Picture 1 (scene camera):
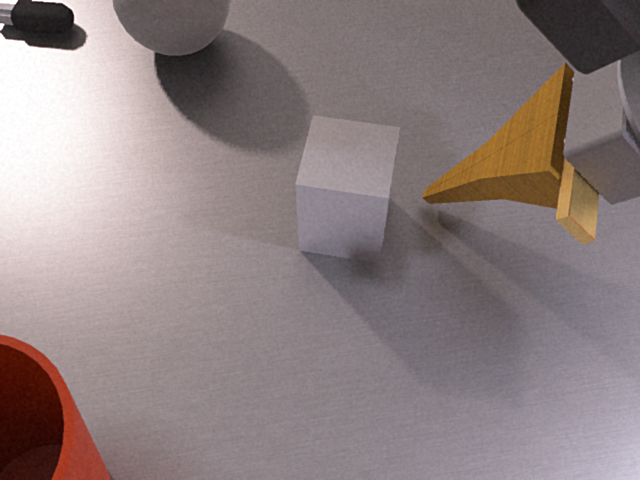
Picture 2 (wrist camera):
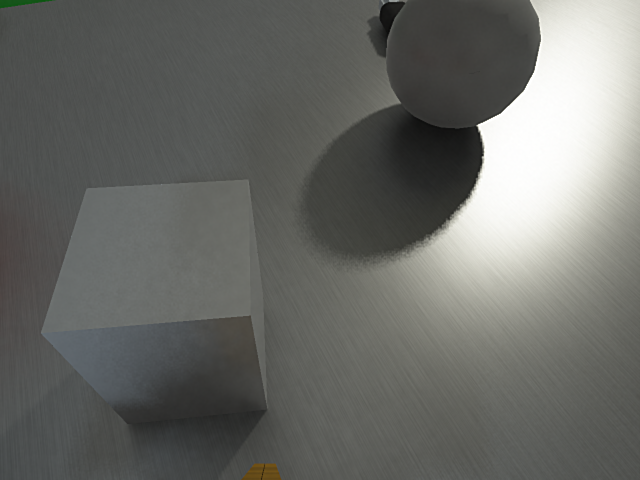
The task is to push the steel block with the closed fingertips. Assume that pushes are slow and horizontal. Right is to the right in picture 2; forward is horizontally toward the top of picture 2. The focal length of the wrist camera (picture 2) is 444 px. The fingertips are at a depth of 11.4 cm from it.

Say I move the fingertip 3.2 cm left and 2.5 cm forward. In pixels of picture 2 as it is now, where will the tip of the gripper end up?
(161, 376)

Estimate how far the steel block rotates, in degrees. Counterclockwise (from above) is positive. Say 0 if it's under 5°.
-25

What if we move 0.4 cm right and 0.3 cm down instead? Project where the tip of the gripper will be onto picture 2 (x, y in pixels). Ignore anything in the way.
(282, 474)

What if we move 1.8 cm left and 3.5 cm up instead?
(162, 429)
